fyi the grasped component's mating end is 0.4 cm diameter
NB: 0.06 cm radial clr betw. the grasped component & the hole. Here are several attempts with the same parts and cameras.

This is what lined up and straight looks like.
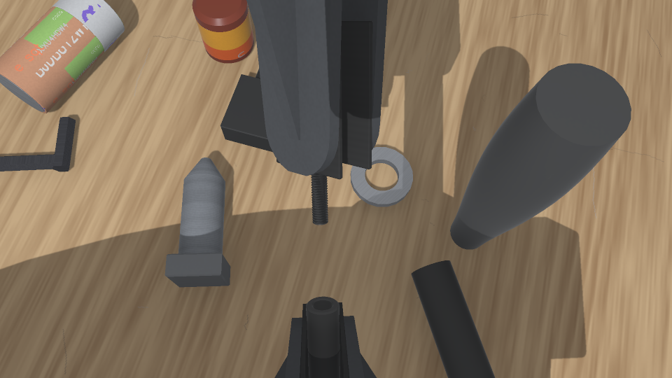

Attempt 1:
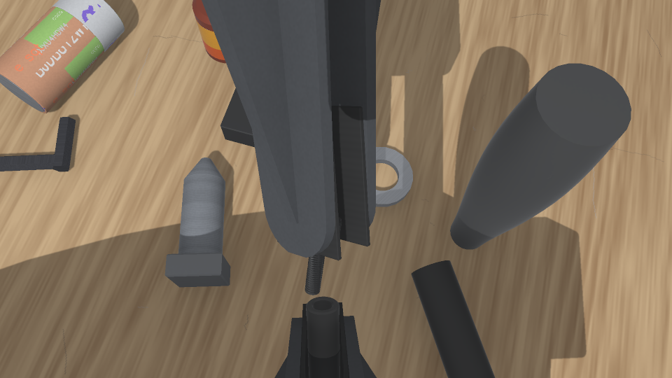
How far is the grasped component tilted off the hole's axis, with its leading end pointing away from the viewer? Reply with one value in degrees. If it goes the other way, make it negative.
7

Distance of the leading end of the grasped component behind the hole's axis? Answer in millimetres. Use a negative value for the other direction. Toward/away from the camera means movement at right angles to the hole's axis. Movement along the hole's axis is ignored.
-2

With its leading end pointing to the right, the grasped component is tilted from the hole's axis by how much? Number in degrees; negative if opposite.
-8

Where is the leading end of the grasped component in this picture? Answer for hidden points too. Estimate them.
(312, 290)

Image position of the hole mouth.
(322, 304)

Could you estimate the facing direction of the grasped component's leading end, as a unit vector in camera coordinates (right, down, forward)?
[-0.13, 0.89, 0.43]

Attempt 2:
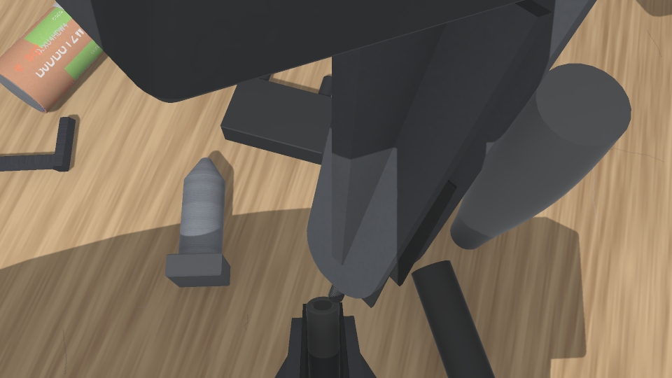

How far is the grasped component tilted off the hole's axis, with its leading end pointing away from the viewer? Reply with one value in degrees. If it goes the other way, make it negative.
26

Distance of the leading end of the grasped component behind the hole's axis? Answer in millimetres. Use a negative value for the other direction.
-4

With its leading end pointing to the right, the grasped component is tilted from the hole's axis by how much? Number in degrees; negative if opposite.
-14

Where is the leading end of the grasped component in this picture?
(335, 296)

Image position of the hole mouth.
(322, 304)

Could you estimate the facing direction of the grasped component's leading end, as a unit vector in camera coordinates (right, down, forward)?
[-0.24, 0.69, 0.68]

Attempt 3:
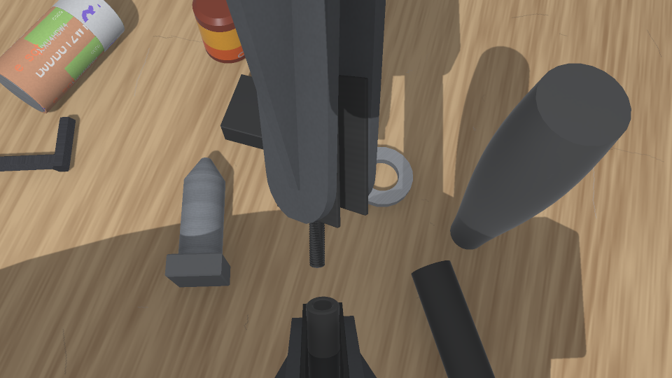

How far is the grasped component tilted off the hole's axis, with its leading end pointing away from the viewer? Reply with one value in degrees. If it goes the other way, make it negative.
-3

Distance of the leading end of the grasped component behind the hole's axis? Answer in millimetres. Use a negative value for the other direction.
0

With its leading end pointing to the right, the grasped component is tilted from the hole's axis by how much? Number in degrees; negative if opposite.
-1

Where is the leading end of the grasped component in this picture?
(317, 264)

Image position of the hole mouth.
(322, 304)

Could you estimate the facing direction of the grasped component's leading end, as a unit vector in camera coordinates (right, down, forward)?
[0.00, 0.96, 0.28]

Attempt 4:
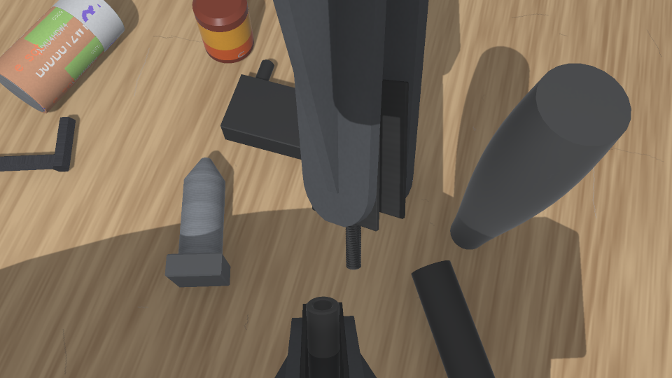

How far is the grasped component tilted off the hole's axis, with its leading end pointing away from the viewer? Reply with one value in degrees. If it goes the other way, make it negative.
0

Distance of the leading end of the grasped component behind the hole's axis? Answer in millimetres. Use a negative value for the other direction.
1

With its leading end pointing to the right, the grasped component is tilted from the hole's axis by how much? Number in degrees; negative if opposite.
0

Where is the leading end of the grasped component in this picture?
(353, 266)

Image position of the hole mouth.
(322, 304)

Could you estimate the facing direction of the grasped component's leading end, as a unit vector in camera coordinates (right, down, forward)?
[0.02, 0.95, 0.32]
